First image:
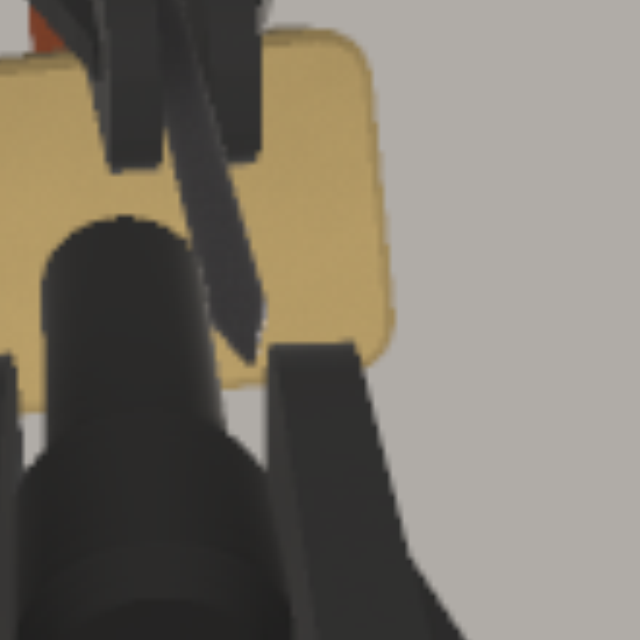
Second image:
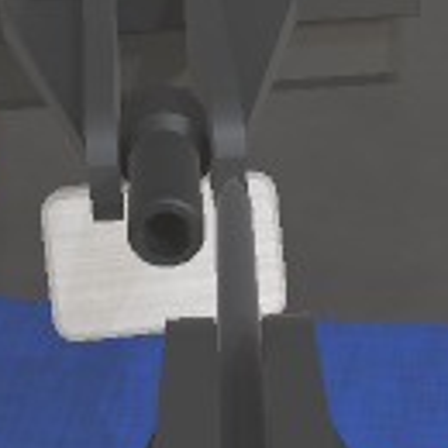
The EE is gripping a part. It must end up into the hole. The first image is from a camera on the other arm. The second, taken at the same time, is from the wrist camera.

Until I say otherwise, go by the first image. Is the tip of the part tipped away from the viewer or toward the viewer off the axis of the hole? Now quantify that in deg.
1° away
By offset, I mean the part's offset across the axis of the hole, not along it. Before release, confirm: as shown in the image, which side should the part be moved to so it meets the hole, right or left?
Left
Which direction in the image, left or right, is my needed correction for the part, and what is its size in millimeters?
Left, 6.3 mm
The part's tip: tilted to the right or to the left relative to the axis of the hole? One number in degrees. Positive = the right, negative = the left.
+2
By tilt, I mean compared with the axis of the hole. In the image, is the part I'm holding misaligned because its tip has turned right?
Yes
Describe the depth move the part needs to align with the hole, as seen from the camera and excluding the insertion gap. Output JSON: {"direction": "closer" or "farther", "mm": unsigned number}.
{"direction": "closer", "mm": 9.2}
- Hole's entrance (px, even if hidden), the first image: (122, 283)
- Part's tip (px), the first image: (250, 362)
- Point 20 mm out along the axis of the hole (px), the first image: (107, 111)
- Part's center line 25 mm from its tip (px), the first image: (197, 154)
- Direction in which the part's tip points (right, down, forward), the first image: [0.12, 0.40, -0.91]
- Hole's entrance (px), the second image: (166, 235)
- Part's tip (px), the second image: (232, 178)
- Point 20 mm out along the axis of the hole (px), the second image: (169, 339)
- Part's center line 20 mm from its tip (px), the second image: (237, 283)
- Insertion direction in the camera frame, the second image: [-0.08, -0.39, 0.92]
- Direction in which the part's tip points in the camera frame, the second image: [-0.04, -0.40, 0.92]
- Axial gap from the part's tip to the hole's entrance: 0.46 cm
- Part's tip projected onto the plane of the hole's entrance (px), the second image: (230, 159)
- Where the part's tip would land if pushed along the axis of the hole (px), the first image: (259, 409)
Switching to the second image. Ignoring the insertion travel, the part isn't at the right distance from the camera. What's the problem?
It's too close to the camera.
